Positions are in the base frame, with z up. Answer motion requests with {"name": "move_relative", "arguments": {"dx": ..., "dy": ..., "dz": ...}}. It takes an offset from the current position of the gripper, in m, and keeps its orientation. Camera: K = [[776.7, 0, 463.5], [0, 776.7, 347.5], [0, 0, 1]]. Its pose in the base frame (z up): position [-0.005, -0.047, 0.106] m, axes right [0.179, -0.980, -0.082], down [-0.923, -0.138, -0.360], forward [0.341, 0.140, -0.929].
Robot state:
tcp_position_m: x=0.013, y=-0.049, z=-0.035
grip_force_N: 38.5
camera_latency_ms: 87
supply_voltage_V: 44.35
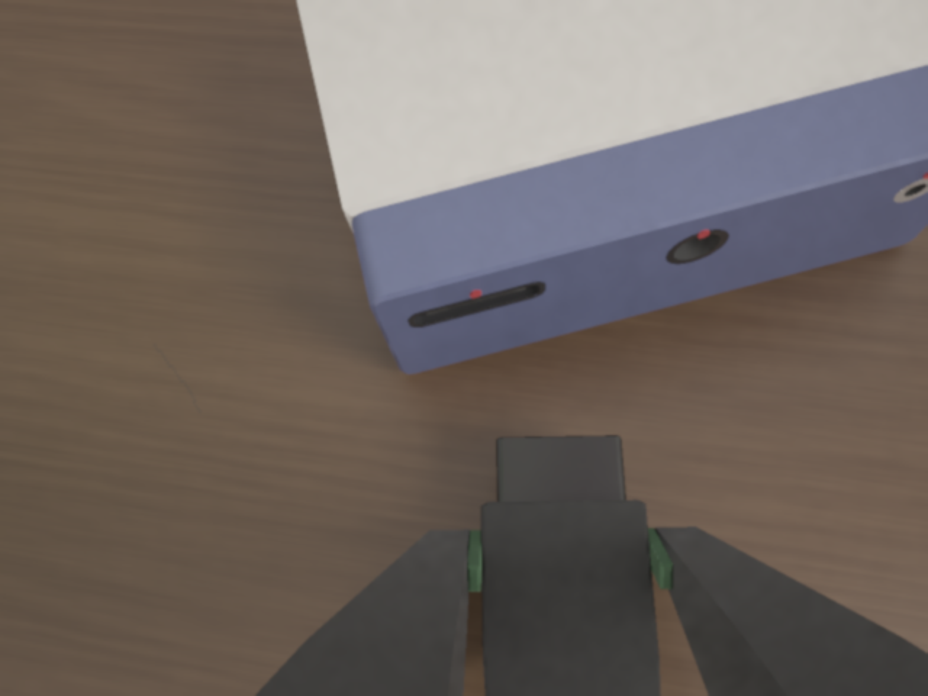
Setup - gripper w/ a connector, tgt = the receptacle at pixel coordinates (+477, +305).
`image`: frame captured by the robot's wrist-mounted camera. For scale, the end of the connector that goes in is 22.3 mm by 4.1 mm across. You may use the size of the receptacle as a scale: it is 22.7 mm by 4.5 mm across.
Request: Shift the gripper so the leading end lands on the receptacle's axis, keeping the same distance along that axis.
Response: {"name": "move_relative", "arguments": {"dx": -0.003, "dy": 0.007, "dz": 0.013}}
